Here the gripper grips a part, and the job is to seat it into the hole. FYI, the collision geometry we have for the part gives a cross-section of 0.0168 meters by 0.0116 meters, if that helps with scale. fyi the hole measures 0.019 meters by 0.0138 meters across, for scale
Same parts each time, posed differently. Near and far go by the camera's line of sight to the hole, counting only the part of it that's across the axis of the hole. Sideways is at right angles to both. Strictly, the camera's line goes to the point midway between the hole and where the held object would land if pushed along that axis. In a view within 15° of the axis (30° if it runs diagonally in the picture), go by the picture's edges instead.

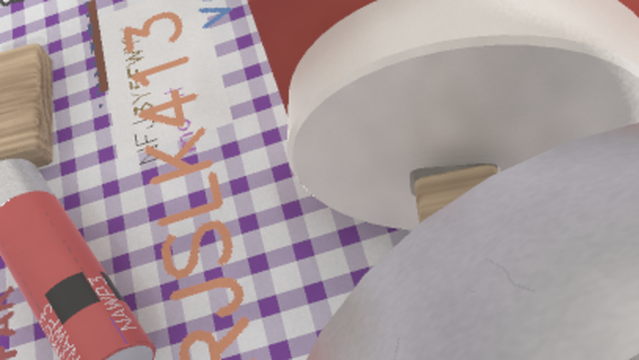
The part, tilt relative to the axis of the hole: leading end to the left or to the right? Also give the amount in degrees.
Left, 4°

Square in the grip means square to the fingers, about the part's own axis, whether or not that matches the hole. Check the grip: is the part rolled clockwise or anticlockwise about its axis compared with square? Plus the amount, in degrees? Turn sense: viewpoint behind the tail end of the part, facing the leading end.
Anticlockwise, 19°

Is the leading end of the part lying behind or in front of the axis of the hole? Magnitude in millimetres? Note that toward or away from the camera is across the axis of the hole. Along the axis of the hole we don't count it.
In front, 6.3 mm

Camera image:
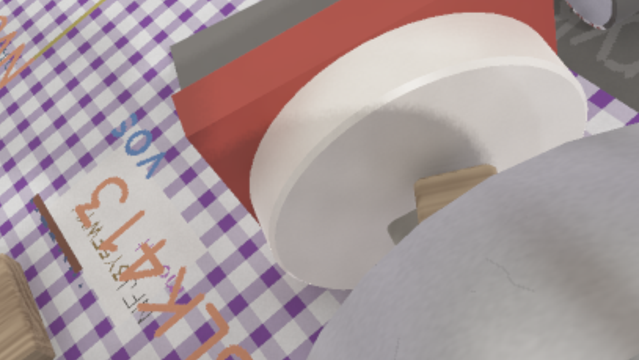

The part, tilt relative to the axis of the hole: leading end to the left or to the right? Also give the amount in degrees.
Right, 18°

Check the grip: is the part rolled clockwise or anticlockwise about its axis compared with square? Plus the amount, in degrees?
Anticlockwise, 22°

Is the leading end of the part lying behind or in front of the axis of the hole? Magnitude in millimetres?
In front, 15.0 mm

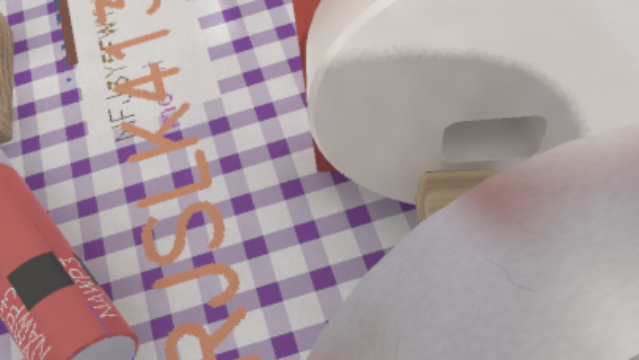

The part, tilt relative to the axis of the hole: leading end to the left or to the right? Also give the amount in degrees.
Left, 1°

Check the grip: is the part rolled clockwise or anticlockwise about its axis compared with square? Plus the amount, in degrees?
Anticlockwise, 2°

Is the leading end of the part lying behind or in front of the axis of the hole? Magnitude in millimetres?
Behind, 12.7 mm

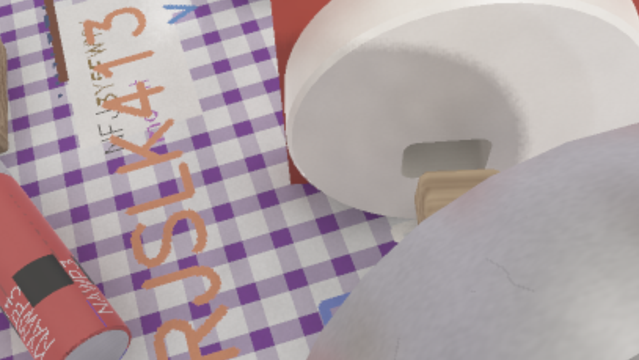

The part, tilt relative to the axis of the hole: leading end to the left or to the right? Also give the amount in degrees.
0°

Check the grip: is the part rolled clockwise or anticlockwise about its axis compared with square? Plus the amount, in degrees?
Anticlockwise, 2°

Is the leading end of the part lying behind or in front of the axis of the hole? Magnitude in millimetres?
In front, 5.0 mm

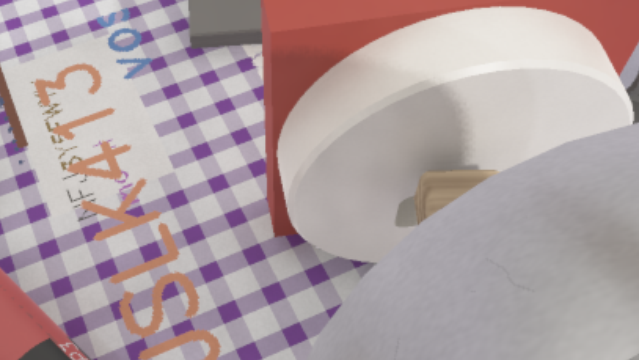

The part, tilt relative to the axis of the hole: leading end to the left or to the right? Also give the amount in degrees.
Right, 8°

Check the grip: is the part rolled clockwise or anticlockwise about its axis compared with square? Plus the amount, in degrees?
0°

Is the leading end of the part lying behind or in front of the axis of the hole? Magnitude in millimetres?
In front, 14.2 mm

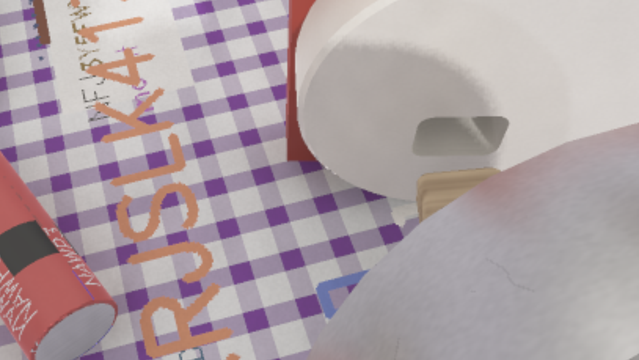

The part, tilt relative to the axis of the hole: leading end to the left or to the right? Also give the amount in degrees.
0°

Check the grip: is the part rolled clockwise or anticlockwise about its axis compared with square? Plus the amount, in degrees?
Anticlockwise, 8°

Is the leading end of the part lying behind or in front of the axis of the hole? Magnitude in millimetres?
Behind, 2.5 mm

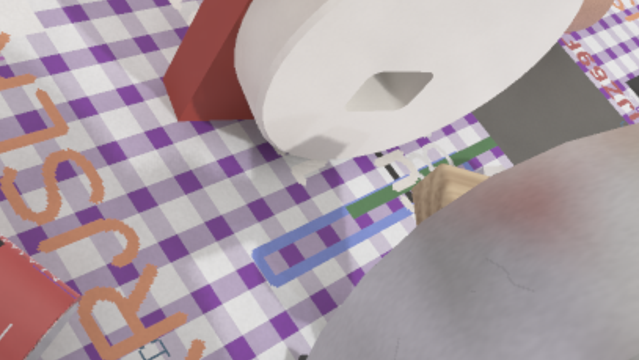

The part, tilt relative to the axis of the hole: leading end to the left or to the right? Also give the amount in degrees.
Right, 15°

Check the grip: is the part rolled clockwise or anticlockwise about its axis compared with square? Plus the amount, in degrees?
Clockwise, 26°

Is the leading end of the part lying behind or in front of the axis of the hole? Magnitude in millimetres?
Behind, 4.0 mm

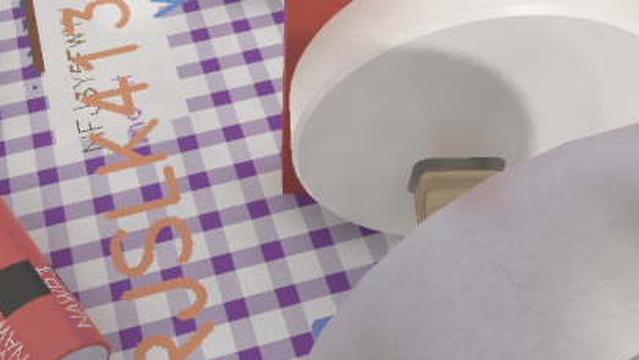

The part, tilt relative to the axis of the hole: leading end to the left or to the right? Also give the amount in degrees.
0°

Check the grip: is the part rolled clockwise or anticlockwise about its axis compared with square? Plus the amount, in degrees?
0°

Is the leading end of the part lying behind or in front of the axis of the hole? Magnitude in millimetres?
0.0 mm
